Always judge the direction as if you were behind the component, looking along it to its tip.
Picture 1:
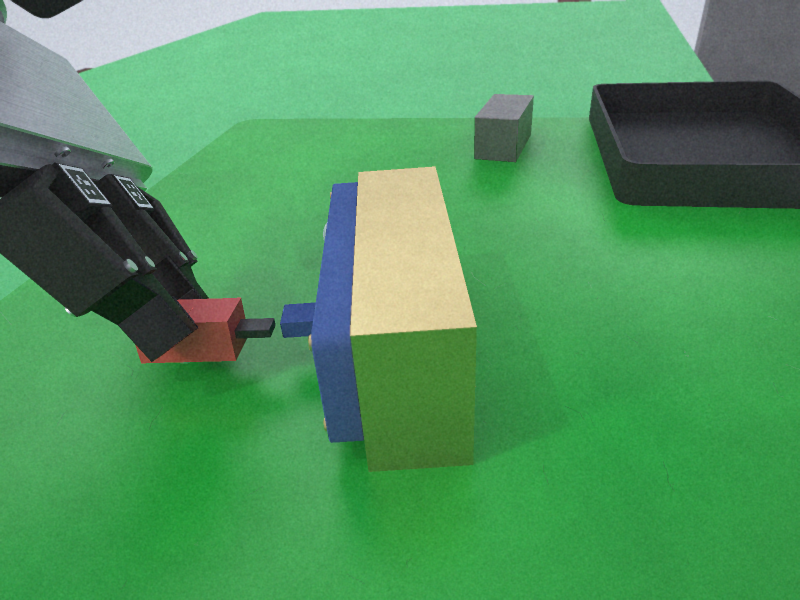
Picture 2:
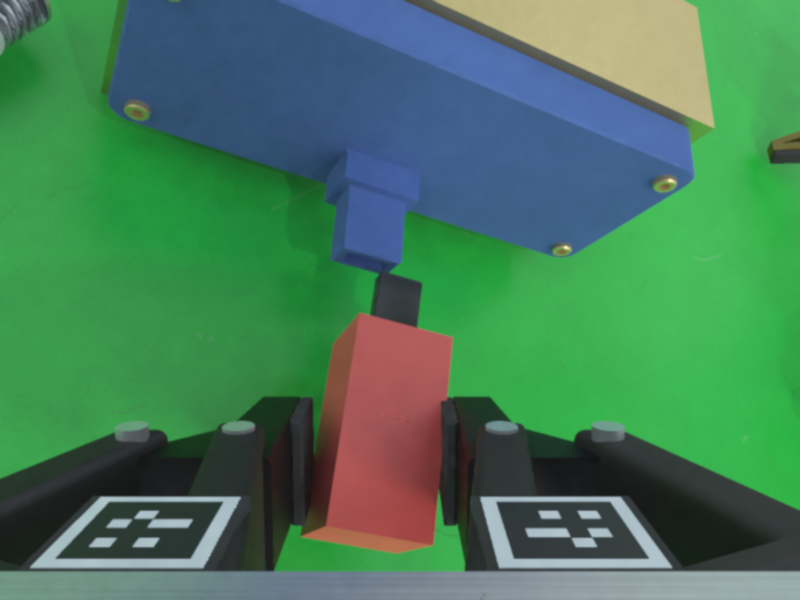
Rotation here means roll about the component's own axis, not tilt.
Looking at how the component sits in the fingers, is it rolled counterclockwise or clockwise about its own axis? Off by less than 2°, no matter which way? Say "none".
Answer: Clockwise
